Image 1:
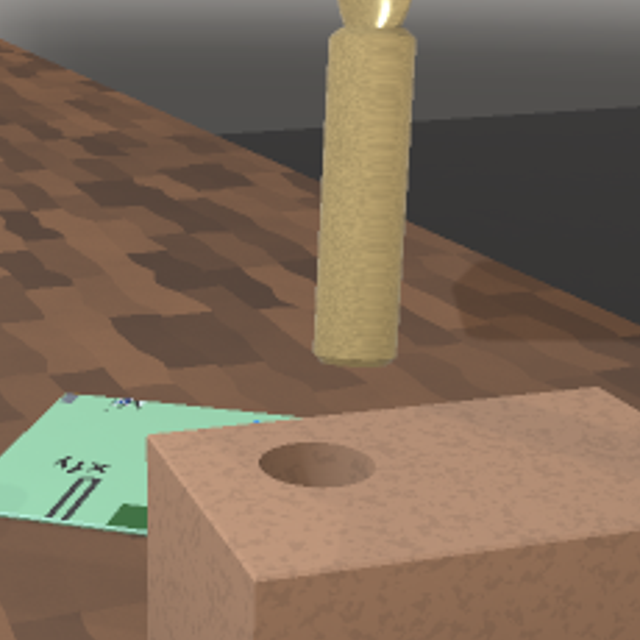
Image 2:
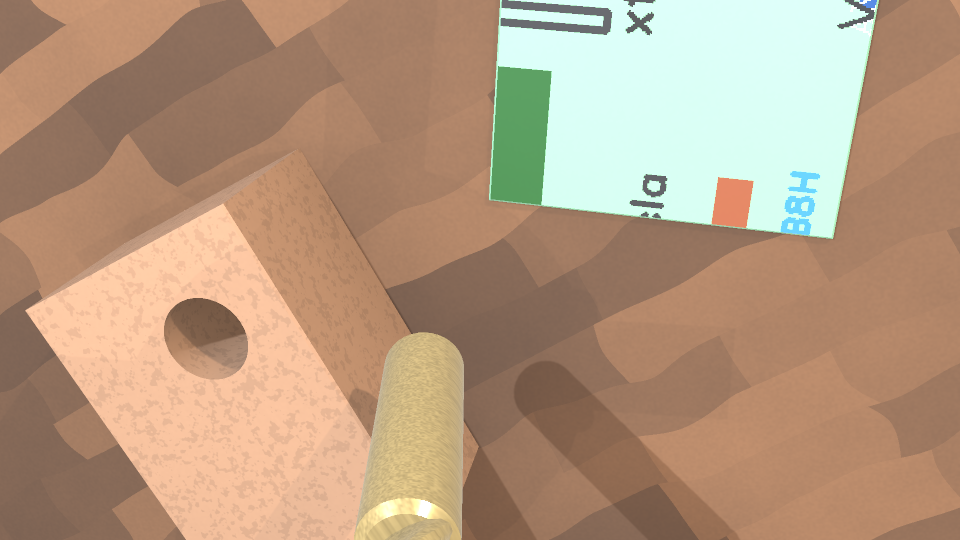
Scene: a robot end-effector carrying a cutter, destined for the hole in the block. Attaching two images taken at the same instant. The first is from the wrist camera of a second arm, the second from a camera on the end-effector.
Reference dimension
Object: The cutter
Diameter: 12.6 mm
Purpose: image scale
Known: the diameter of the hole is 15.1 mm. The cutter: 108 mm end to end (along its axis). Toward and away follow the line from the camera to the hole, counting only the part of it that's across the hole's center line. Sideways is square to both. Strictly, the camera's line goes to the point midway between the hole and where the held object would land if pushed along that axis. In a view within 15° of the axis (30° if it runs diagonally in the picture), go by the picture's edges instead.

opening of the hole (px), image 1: (317, 464)
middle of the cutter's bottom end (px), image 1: (354, 362)
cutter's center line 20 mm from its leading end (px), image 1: (361, 229)
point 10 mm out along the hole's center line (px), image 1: (320, 391)
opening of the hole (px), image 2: (205, 339)
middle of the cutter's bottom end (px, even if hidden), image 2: (424, 365)
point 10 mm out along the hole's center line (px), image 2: (178, 366)
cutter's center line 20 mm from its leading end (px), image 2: (418, 427)
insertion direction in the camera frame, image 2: [0.20, -0.37, 0.91]
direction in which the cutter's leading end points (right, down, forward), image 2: [-0.01, -0.36, 0.93]
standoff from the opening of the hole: 1.2 mm
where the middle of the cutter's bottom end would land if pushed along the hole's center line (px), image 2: (426, 361)
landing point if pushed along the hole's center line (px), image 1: (353, 370)
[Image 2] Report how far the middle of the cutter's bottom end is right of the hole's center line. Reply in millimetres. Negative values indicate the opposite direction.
30.5
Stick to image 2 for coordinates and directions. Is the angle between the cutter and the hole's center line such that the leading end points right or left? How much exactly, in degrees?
9 degrees left
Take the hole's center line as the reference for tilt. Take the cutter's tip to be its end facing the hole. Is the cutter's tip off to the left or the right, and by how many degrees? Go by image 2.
The left, 9°
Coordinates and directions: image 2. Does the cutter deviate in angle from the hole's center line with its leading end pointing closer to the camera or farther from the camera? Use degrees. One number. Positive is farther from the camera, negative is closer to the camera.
8
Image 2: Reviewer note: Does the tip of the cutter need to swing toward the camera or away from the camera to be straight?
The tip needs to swing 8° toward the camera.
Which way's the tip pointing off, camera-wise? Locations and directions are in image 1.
Toward the camera.
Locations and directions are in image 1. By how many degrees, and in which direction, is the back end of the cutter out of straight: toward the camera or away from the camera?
12°, away from the camera
